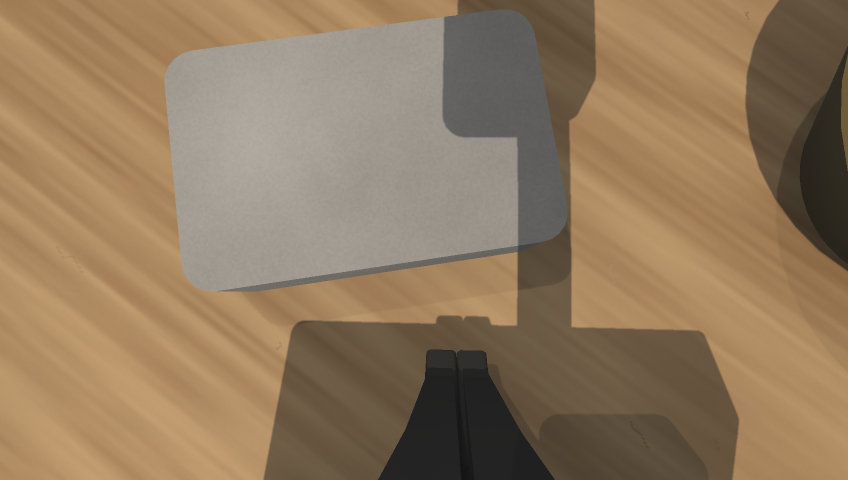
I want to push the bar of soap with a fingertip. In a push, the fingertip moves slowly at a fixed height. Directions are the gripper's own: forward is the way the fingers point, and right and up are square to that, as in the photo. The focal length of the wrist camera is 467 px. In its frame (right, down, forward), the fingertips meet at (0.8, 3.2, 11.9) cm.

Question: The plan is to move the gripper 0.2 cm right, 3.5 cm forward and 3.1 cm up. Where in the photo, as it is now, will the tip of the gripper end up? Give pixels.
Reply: (466, 184)

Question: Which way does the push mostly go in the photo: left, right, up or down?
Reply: up

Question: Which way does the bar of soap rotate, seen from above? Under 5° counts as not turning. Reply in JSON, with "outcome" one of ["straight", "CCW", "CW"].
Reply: {"outcome": "CCW"}
